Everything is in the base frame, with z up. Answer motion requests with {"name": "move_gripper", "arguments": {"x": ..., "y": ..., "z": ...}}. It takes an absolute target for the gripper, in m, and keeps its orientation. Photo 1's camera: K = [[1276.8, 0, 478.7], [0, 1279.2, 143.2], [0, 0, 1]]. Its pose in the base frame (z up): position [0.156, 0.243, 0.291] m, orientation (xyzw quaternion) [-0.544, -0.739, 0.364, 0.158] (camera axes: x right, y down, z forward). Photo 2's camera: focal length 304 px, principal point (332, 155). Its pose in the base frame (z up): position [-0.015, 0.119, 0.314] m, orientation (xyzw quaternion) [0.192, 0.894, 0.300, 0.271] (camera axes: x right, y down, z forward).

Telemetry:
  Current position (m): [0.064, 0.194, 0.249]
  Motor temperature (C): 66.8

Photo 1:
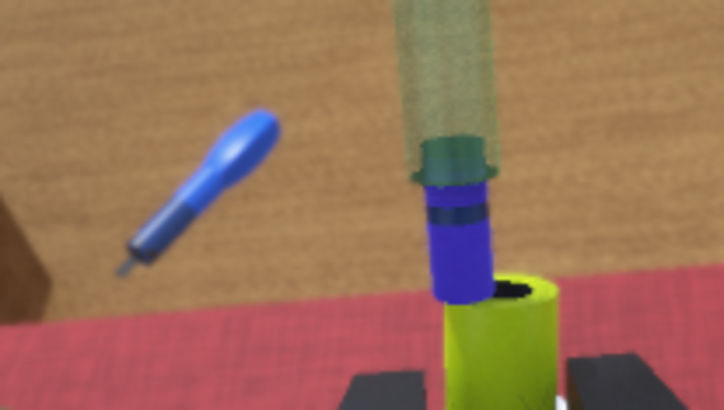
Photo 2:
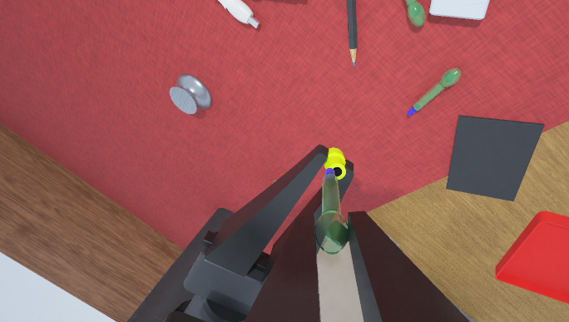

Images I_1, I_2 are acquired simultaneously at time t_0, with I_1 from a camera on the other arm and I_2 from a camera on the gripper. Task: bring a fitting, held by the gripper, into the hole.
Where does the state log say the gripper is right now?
[0.064, 0.194, 0.249]
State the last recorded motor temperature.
66.8 C
